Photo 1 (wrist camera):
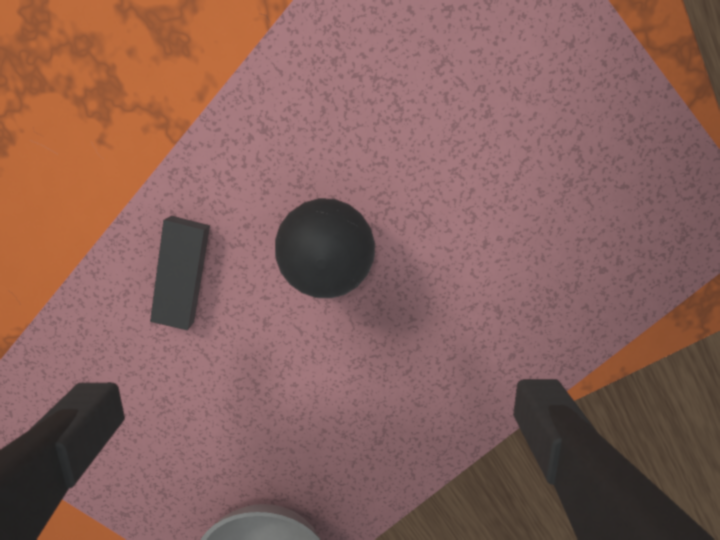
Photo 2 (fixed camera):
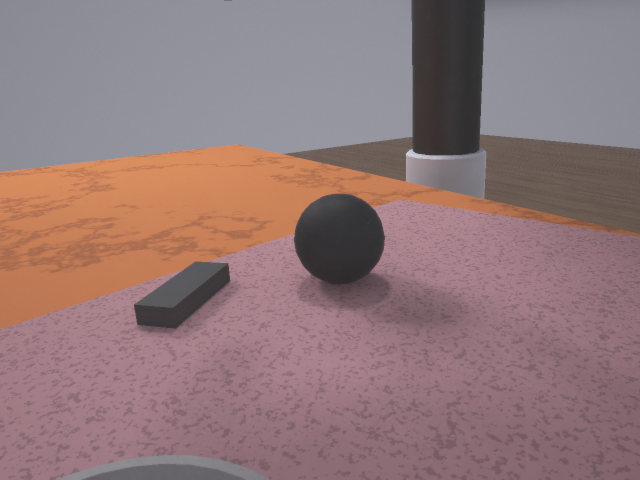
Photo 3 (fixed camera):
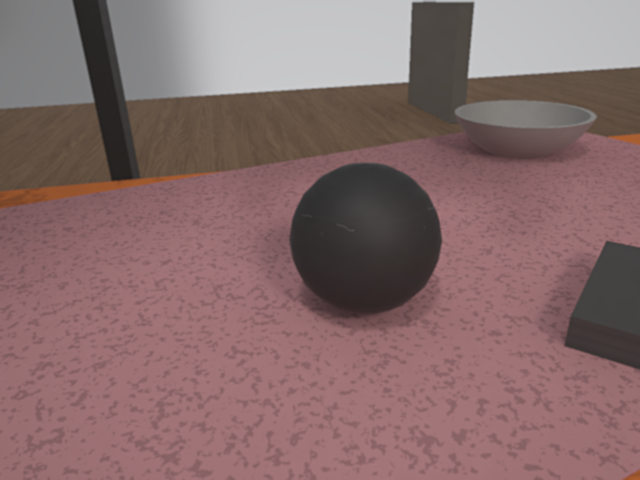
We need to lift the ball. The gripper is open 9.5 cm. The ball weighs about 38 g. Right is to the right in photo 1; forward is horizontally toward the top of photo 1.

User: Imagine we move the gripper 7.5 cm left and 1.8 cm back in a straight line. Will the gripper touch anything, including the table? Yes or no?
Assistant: No
